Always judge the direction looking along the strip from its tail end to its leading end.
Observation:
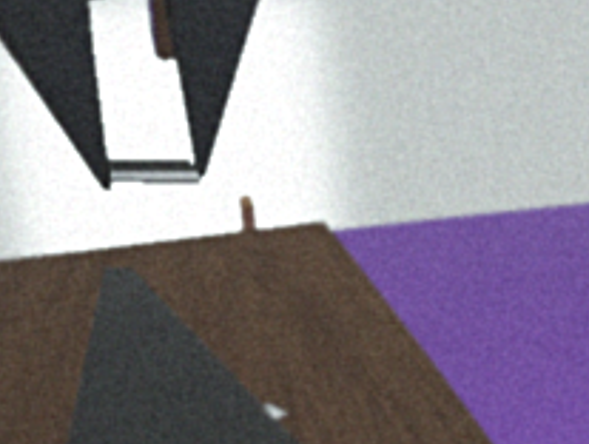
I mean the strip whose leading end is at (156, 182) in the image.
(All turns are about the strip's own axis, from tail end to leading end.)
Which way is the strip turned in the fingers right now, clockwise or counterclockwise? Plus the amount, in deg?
9° counterclockwise
